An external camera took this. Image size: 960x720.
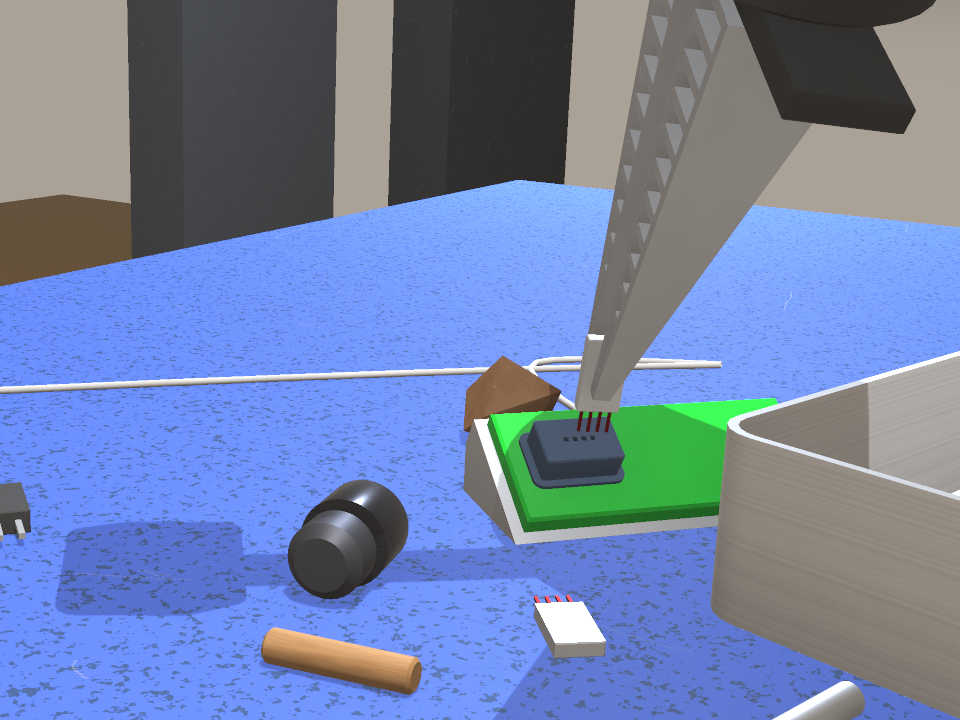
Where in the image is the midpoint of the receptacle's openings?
(579, 438)
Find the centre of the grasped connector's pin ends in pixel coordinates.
(592, 431)
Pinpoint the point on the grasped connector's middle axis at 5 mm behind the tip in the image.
(595, 414)
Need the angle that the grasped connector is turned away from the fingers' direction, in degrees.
20
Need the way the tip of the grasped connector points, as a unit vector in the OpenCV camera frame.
[-0.12, 0.90, 0.43]
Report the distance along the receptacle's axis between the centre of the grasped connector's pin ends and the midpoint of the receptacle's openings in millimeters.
2.8 mm
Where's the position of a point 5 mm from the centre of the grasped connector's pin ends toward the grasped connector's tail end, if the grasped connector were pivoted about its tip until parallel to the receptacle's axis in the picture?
(597, 418)
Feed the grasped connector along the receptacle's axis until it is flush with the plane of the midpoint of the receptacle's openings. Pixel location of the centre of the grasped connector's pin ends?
(589, 438)
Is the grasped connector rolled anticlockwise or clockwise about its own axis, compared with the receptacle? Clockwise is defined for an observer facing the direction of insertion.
Clockwise
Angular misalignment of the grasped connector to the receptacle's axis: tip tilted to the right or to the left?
Right
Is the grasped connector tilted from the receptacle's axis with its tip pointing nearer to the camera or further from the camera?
Nearer
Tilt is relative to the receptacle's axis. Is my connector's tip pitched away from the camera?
No.
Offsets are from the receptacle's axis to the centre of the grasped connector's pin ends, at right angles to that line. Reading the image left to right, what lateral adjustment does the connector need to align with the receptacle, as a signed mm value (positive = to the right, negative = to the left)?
-2.4 mm
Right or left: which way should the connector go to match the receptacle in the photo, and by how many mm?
Left, 2.4 mm
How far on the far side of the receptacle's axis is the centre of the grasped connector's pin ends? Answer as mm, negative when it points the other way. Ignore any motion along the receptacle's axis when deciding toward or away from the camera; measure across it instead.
1.5
